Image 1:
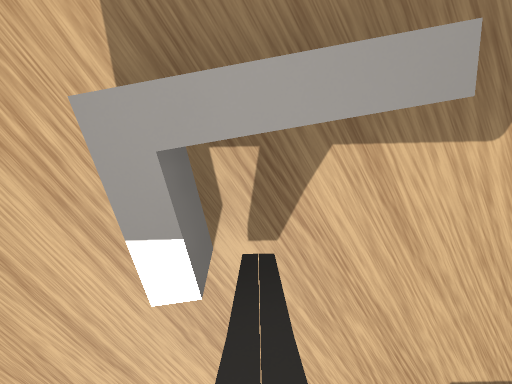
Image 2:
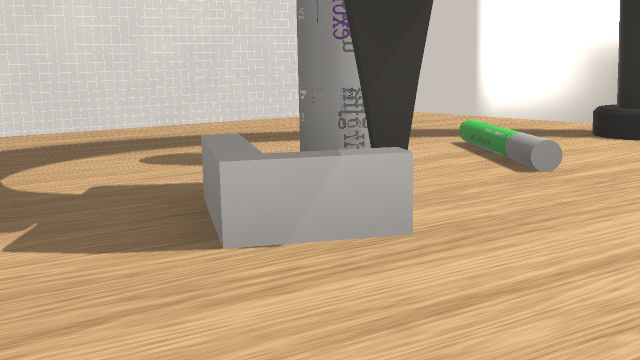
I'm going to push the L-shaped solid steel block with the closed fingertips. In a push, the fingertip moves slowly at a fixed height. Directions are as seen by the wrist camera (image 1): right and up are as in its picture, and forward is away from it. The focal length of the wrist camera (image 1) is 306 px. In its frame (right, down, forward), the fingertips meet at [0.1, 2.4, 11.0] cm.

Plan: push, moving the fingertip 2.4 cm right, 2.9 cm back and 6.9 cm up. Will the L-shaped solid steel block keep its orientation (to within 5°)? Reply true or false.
false

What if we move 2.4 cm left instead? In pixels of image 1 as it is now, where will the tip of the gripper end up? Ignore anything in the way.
[191, 259]

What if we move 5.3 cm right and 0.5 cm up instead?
[405, 246]
